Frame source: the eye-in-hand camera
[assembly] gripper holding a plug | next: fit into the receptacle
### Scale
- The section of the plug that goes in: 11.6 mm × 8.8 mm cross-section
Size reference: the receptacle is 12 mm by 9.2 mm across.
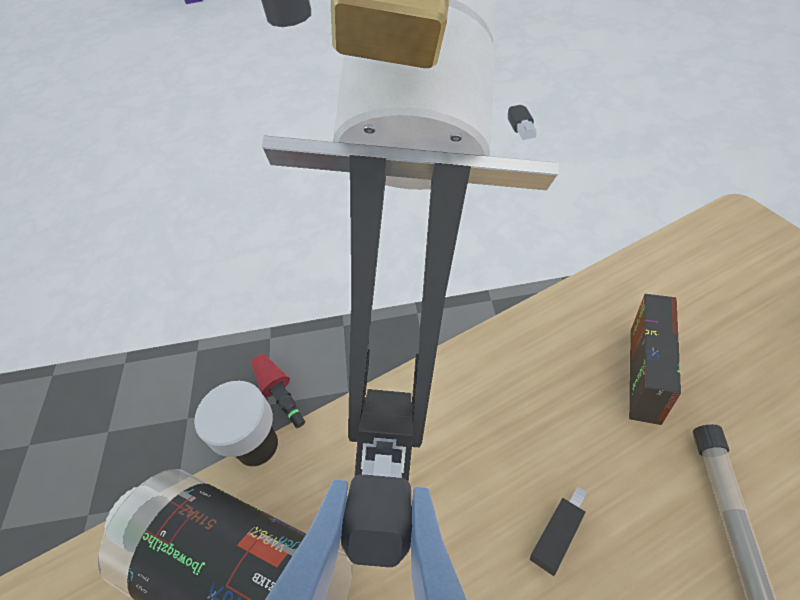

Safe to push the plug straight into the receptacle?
Yes. It's lined up and straight, so push it straight in.
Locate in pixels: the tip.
(382, 471)
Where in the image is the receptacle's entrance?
(383, 457)
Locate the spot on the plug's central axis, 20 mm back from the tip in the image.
(379, 504)
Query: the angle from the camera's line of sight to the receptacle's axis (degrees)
24°
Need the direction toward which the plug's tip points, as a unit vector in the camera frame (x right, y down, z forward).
[0.01, -0.13, 0.99]
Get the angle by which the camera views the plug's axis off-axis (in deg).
25°
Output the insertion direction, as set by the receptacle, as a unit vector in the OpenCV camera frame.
[0.01, -0.13, 0.99]
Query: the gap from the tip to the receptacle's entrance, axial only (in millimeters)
9.9 mm
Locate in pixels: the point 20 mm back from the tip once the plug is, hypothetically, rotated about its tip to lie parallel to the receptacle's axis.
(379, 504)
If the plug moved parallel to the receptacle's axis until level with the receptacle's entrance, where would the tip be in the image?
(383, 457)
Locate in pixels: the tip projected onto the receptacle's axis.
(382, 471)
